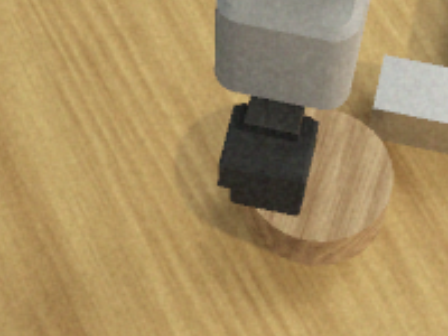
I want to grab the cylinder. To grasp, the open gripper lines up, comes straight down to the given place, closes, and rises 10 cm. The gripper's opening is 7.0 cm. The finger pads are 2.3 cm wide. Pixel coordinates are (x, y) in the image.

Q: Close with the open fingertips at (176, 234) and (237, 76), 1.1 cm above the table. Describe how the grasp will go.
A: The fingers miss it, and close on air.
